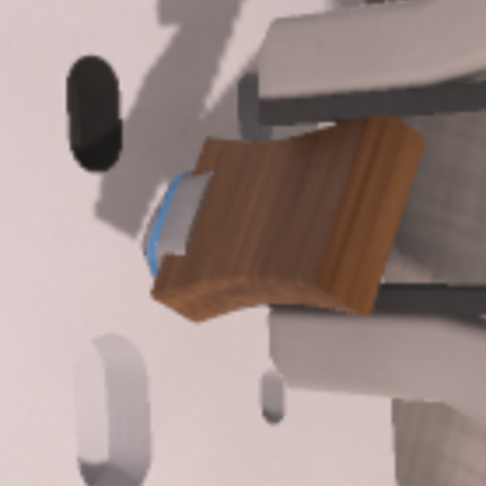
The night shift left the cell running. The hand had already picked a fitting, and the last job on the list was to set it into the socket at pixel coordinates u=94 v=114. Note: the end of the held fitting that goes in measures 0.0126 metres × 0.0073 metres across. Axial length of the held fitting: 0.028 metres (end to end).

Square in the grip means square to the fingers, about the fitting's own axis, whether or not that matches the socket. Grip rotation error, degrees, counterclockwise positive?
-30°
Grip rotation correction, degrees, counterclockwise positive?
+30°
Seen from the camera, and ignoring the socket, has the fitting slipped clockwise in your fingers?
Yes
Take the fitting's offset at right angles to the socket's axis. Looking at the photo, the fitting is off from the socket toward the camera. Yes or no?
Yes
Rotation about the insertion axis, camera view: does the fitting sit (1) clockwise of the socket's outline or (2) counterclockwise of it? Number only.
1
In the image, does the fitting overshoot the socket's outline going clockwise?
Yes.
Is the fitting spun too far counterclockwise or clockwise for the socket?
Clockwise
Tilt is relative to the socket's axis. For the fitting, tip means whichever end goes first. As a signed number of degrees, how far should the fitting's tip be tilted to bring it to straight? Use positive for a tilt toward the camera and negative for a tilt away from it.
+4°
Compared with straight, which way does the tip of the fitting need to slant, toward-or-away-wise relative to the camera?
Toward the camera
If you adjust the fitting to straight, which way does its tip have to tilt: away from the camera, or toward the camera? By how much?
Toward the camera, 4 degrees
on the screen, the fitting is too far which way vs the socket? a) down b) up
a
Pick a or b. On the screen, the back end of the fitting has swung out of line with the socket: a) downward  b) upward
b
